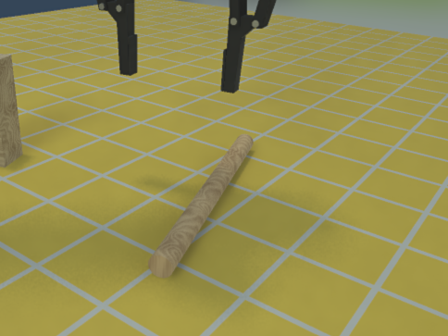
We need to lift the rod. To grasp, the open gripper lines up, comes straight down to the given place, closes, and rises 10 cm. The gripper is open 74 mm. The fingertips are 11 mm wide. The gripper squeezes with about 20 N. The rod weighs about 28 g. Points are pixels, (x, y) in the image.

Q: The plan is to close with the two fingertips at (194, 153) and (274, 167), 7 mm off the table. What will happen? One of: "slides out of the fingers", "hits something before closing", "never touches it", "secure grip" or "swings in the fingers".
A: secure grip
